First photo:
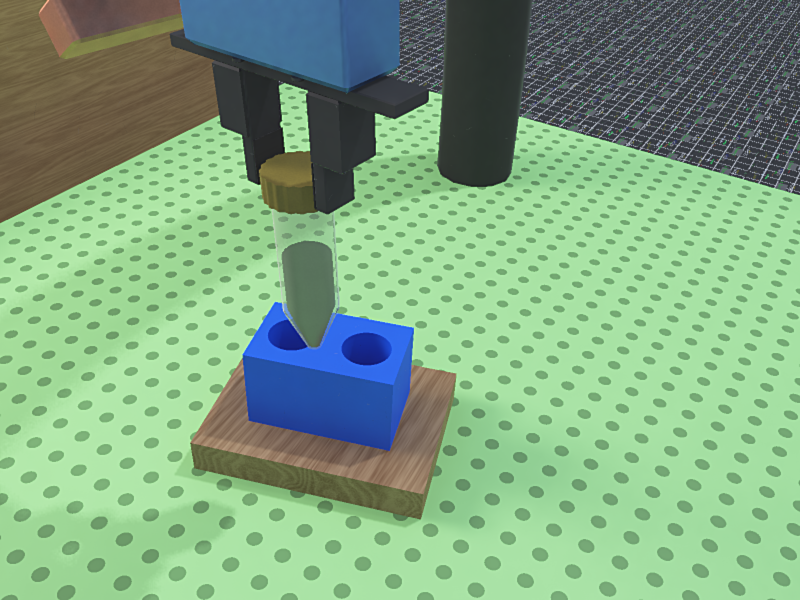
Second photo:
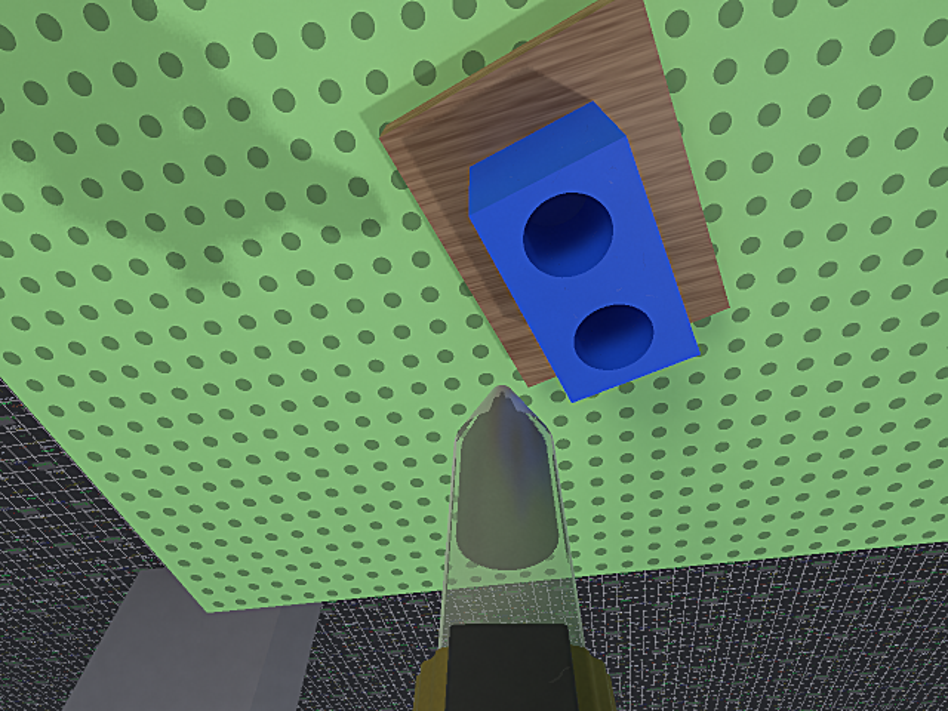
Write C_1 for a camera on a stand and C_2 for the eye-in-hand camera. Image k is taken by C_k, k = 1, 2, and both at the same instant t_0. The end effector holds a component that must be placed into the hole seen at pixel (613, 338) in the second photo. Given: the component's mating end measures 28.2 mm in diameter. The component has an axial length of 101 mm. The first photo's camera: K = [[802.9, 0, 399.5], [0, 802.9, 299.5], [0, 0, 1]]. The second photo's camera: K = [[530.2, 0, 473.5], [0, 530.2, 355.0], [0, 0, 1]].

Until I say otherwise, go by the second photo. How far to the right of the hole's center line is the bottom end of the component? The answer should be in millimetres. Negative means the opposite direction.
-41
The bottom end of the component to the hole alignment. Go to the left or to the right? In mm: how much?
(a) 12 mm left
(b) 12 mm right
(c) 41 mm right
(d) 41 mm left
c
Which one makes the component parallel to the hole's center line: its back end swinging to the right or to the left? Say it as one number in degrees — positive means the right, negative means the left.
1
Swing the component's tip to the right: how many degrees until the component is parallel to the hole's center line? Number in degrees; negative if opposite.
-1
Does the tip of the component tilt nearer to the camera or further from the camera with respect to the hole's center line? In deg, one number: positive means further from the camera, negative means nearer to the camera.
3
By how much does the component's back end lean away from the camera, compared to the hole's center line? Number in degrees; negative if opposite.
-3
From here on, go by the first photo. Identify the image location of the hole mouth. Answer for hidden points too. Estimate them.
[366, 348]
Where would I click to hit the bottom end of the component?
[314, 345]
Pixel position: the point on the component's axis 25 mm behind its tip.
[311, 306]
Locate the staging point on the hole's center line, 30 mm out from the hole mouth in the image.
[367, 306]
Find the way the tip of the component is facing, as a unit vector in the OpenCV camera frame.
[0.00, 0.81, 0.59]
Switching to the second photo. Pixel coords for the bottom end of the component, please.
[501, 393]
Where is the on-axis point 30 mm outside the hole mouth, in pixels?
[633, 391]
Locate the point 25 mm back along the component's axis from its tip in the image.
[503, 447]
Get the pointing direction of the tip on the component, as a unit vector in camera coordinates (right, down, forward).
[0.02, -0.55, 0.84]
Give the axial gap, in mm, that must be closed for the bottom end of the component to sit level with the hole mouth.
29 mm
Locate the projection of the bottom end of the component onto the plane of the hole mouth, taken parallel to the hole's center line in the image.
[498, 342]
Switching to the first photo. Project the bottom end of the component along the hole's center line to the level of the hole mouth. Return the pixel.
[315, 386]
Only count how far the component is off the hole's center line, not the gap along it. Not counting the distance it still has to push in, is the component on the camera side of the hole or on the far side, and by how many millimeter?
On the camera side, 31 mm.
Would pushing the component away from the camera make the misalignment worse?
No
